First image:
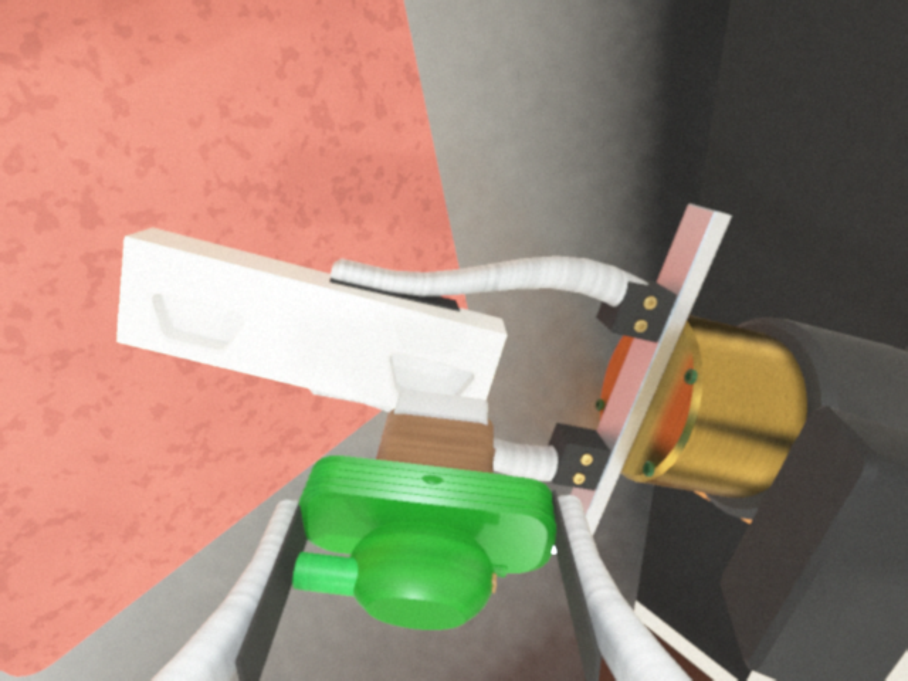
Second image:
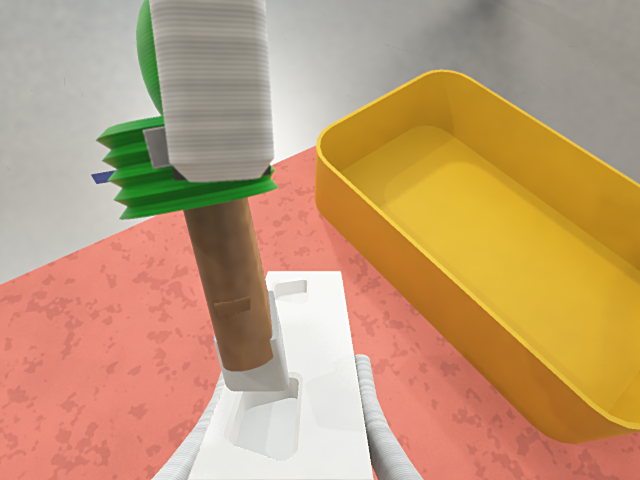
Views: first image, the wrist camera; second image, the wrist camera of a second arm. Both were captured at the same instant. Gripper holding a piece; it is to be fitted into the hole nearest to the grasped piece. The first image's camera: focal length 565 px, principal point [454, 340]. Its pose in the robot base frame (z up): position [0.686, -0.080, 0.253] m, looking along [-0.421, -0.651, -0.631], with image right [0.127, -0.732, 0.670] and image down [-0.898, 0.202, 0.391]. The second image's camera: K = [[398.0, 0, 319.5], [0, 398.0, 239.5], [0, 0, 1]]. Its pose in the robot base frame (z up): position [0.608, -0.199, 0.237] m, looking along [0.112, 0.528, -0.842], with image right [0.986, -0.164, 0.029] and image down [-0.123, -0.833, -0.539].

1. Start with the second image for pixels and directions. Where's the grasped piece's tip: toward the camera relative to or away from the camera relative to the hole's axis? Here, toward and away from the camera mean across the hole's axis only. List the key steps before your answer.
The second image: tip at [257, 362], hole at [266, 409]
The first image: tip at [442, 409], hole at [428, 383]
Let g be the gap along the axis, d the offset away from the second image's camera, and s the offset to the right in the second image
s ≈ -1.3 mm
In the second image it looks 8.5 mm out along the axis: 0.8 g + 0.6 d + 0.01 s = 8.5
In the first image it looks 4.4 mm across the axis (right is positive): -1.0 d + 0.01 s = 4.4
Solving: g = 14.0 mm, d = -4.4 mm
Final answer: Toward
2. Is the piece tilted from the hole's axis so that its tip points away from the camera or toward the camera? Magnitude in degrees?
Toward, 3 degrees
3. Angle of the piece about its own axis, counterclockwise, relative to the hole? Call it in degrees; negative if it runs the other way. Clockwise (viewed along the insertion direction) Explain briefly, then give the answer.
Across its tip, its midline runs from [230, 369] to [284, 356]
Matched to the hole, that would run from [231, 366] to [284, 358]
So it's rolled about 9° counterclockwise
Final answer: 9
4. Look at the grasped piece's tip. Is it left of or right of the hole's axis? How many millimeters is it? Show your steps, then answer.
Tip at [257, 362], hole at [266, 409]
Gap along the axis ≈ 14.0 mm
Pushed straight in, it lands at [260, 424]
Its miss has a component of 6.5 px left
Scale that way ≈ 4.87 px/mm
Offset = 6.5 / 4.87 = 1.3 mm
Final answer: Left, 1.3 mm
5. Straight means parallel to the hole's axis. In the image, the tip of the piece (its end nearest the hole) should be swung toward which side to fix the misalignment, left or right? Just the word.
left
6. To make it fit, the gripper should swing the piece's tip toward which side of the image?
Left
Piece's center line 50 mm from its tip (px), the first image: [423, 556]
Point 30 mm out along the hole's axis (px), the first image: [424, 432]
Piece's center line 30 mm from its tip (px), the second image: [222, 211]
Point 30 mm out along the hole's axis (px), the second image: [261, 276]
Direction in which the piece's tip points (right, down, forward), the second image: [0.17, 0.96, 0.22]
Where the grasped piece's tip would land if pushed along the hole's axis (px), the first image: [442, 388]
